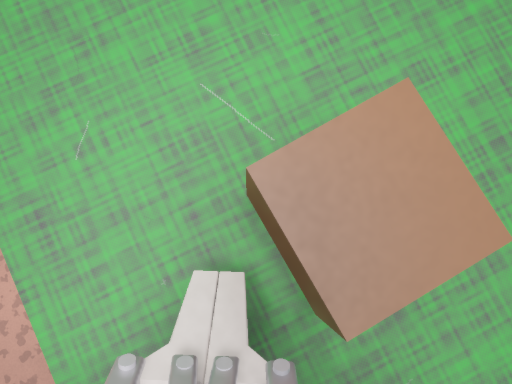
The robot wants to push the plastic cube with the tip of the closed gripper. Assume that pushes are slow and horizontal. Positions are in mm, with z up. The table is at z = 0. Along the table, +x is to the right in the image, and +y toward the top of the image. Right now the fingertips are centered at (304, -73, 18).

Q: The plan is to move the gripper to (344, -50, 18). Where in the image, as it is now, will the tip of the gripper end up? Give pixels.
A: (323, 231)

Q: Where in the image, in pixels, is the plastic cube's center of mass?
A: (355, 212)

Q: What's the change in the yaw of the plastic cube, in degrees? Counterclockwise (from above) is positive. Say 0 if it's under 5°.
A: 0

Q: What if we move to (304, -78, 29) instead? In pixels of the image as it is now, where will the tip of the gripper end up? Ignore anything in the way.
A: (216, 308)
